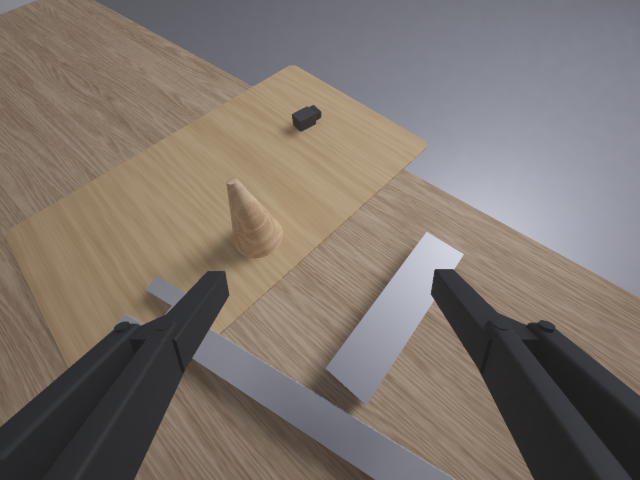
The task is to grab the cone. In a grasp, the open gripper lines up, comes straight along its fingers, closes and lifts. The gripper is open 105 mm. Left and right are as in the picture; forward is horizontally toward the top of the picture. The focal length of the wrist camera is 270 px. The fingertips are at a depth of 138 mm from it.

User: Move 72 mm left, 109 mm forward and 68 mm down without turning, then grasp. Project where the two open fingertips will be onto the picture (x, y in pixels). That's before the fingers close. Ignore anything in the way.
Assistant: [194, 195] and [306, 193]

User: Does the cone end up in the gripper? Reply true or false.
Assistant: true

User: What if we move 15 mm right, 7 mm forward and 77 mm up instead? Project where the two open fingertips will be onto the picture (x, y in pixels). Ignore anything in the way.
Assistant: [192, 170] and [581, 162]
